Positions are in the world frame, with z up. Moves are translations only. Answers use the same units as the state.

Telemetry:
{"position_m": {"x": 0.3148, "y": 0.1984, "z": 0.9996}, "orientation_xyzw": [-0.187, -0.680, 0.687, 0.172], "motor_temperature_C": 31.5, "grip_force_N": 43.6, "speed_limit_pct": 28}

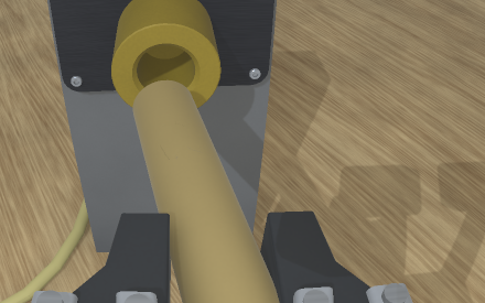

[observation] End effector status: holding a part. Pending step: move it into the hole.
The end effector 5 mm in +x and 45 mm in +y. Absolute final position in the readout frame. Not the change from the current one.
{"x": 0.3198, "y": 0.2434, "z": 0.9996}
